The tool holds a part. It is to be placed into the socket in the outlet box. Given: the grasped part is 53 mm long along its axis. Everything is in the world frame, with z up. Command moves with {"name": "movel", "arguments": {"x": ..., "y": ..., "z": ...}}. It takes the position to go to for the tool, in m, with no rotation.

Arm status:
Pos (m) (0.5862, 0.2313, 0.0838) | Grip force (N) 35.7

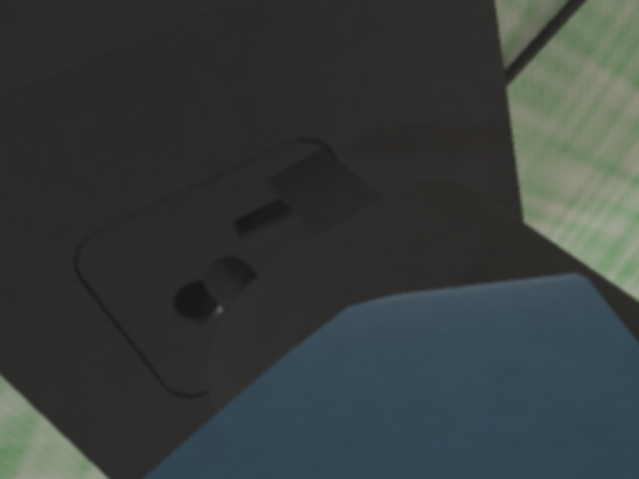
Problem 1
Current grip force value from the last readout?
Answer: 35.7 N
